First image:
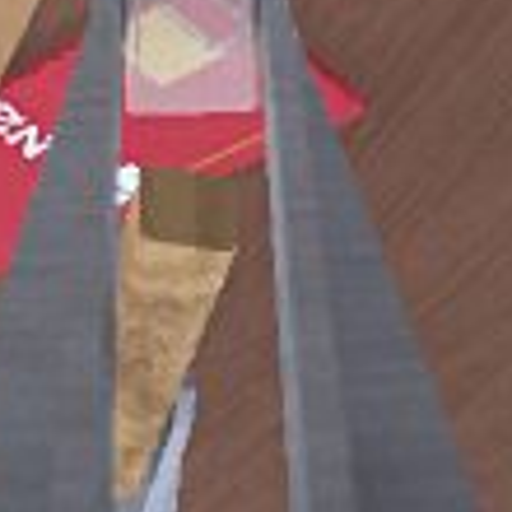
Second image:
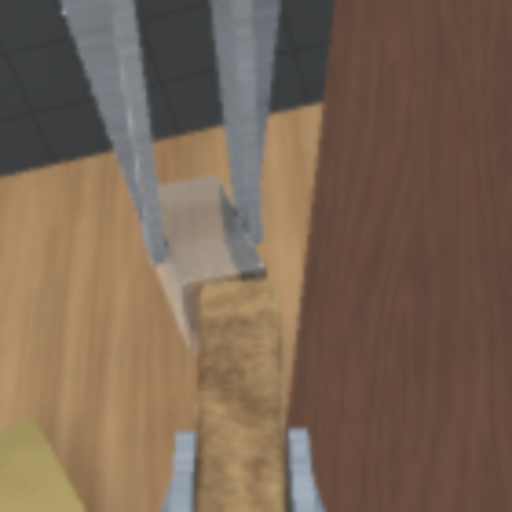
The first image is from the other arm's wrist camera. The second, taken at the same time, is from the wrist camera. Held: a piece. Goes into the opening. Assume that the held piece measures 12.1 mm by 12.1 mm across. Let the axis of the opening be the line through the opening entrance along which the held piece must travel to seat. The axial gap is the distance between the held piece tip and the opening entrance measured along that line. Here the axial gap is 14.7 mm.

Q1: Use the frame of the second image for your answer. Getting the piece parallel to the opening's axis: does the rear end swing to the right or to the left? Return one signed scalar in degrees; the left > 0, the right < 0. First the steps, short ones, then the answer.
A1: Tip at (240, 313)
30 mm back along its center line: (241, 432)
If it were straight, that would be at (294, 424)
The difference has a component of 50.3 px to the left
At about 7.02 px/mm, that's 50.3 / 7.02 = 7.2 mm
Its rear end leans asin(7.2 / 30) = 14° that way, so its tip points to the right
Answer: -14
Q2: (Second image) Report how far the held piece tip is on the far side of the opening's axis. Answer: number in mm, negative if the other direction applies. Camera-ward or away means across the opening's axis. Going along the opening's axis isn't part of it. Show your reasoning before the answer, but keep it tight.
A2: The second image: tip at (240, 313), opening at (227, 310)
The first image: tip at (188, 207), opening at (191, 68)
Let g be the gap along the axis, d the offset away from the second image's camera, and s the offset to the right in the second image
s ≈ 1.8 mm
In the second image it looks 1.4 mm out along the axis: 0.57 g + 0.82 d - 0.01 s = 1.4
In the first image it looks 16.6 mm out along the axis: 0.71 g - 0.68 d + 0.2 s = 16.6
Solving: g = 14.7 mm, d = -8.5 mm
Answer: -8.5
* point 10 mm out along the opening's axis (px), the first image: (192, 127)
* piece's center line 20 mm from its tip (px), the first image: (152, 306)
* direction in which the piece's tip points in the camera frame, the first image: [0.25, -0.72, -0.64]
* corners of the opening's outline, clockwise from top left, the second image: (188, 286), (259, 272), (263, 332), (196, 347)
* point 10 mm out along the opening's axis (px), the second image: (241, 341)
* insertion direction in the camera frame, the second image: [-0.28, -0.64, 0.71]
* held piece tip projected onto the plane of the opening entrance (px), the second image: (218, 267)
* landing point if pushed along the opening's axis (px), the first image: (186, 123)
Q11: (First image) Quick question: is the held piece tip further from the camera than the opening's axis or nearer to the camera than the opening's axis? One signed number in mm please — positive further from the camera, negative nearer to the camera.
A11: -8.7
